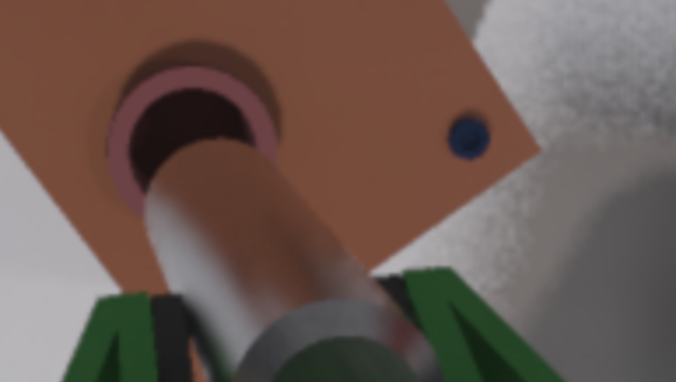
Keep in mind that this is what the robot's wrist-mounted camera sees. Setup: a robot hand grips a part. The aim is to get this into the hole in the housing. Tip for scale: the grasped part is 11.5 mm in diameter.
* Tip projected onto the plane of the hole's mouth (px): [192, 152]
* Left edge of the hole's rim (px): [128, 153]
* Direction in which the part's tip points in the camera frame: [-0.19, -0.29, 0.94]

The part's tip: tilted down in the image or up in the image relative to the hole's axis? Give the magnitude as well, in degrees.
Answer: Up, 1°
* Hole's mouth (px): [193, 152]
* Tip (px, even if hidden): [216, 208]
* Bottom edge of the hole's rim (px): [194, 216]
